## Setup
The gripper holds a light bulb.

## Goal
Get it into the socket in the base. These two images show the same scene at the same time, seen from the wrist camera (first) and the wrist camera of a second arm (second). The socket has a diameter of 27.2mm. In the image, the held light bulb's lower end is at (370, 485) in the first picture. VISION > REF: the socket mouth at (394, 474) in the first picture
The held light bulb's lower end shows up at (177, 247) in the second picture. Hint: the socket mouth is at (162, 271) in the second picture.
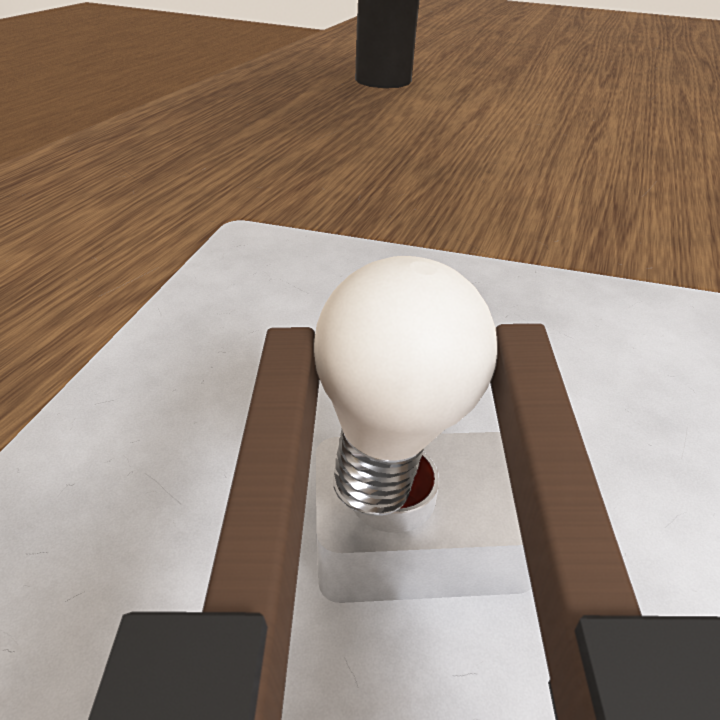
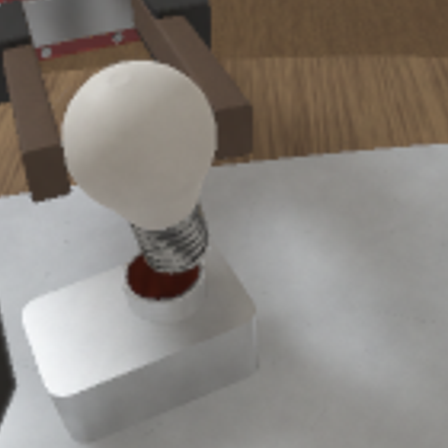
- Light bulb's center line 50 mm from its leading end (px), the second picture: (143, 150)
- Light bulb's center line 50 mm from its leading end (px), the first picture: (400, 364)

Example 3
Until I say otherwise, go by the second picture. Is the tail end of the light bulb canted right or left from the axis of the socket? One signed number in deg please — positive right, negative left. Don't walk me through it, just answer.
-6

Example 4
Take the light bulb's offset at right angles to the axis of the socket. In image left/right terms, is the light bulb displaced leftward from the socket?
No

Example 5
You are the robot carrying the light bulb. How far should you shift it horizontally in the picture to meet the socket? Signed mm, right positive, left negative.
-6.9 mm
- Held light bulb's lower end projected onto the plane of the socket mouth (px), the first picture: (370, 490)

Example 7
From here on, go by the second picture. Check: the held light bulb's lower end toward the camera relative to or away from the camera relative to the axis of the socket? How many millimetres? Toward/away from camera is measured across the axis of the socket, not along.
Away, 8.2 mm

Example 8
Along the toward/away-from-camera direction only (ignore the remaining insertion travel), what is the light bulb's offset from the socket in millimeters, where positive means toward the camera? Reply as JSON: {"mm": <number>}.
{"mm": -8.2}
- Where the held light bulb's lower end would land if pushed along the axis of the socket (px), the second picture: (177, 252)

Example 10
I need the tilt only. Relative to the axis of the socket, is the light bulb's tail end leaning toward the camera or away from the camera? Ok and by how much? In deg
Toward, 5°
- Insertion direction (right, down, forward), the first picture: [-0.03, 0.76, 0.65]
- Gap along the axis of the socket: 2.6 mm
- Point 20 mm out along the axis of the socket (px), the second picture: (154, 232)
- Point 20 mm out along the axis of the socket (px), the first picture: (398, 434)

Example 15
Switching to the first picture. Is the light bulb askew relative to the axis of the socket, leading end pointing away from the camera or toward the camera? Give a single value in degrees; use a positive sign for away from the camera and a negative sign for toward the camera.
-4

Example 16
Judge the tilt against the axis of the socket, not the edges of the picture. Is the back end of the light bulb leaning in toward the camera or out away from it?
away
